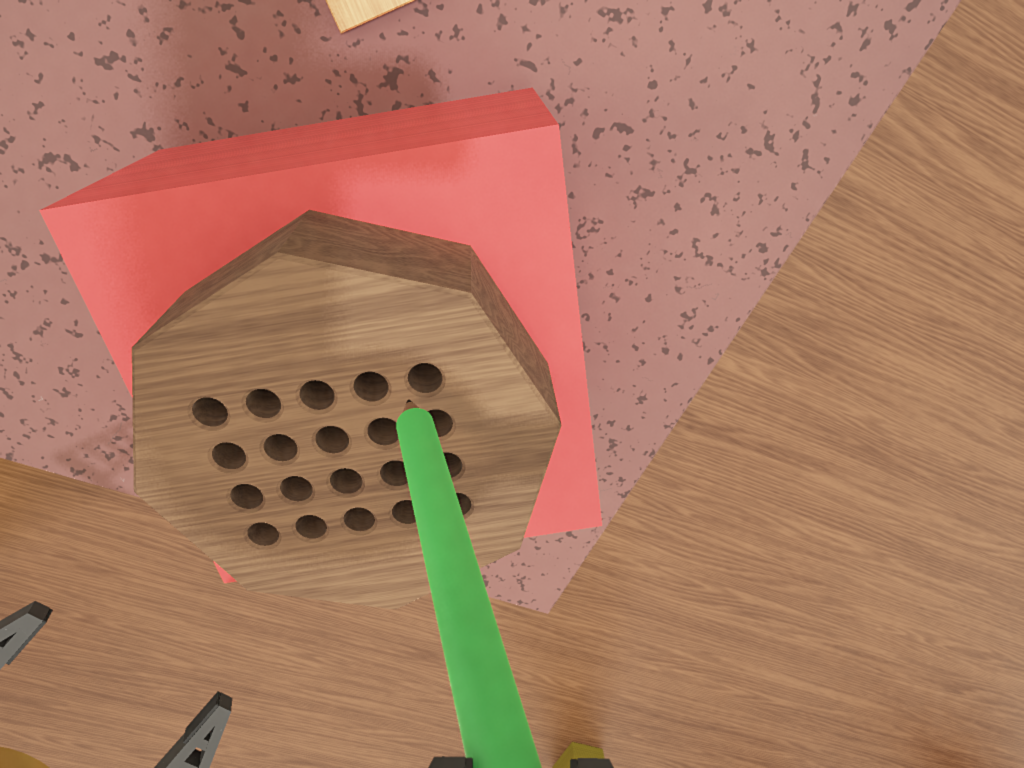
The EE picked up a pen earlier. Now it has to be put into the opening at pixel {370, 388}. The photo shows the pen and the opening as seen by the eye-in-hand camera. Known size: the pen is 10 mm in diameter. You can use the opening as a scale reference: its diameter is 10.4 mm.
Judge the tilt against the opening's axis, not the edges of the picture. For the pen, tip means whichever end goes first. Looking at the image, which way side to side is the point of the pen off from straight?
Left
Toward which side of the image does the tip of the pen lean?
Left
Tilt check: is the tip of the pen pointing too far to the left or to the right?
left
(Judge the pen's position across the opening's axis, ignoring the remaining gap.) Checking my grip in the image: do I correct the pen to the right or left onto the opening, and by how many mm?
Left, 11.5 mm
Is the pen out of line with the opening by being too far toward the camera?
Yes
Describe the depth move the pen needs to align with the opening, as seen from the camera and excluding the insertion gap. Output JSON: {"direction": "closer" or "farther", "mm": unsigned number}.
{"direction": "farther", "mm": 3.7}
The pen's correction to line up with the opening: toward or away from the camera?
Away
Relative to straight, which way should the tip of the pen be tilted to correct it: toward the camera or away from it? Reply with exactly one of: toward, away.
toward
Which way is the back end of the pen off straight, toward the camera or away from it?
Toward the camera, by 6°.
